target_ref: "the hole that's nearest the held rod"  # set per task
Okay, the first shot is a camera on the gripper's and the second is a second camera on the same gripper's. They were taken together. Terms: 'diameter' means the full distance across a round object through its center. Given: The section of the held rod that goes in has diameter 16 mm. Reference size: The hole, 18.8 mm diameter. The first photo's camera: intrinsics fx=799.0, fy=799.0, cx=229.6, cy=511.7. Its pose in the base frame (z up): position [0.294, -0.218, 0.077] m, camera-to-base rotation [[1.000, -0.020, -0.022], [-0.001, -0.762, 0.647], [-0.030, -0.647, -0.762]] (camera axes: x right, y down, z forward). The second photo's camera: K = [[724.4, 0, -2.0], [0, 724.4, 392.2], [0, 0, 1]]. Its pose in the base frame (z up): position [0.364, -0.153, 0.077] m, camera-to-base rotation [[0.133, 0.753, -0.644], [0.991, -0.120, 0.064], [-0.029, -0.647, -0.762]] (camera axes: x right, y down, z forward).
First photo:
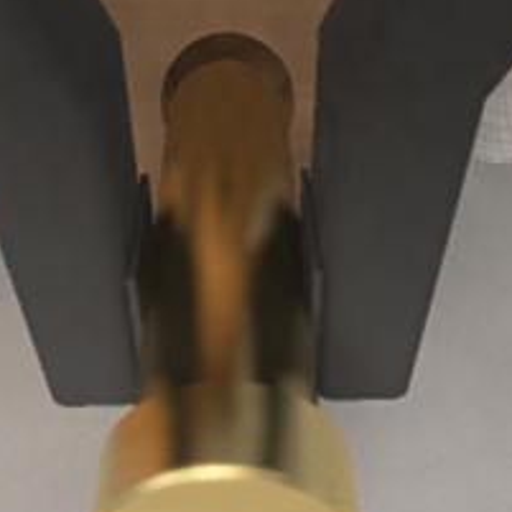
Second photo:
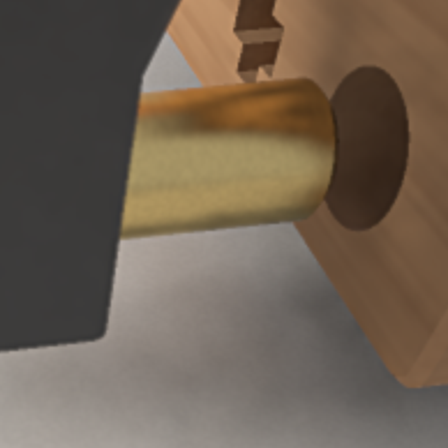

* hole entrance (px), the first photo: [227, 106]
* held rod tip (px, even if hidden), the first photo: [227, 121]
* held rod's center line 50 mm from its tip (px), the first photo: [226, 360]
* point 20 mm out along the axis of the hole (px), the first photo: [227, 176]
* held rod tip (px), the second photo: [307, 150]
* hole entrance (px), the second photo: [358, 151]
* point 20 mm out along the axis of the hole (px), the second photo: [195, 168]
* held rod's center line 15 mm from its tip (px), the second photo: [182, 163]
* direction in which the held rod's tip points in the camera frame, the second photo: [0.99, -0.12, 0.06]
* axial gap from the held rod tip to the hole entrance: 6.7 mm
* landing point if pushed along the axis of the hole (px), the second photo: [361, 145]
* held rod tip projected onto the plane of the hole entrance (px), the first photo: [227, 99]

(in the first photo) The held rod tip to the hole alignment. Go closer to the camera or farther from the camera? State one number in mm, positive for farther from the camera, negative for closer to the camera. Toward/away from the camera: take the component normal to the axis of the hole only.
+0.8

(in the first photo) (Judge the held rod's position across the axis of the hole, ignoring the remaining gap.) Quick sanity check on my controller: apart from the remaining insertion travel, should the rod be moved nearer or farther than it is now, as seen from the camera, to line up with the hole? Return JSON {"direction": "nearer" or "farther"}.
{"direction": "farther"}

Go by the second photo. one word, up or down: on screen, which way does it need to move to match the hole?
down

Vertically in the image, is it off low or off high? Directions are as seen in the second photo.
High
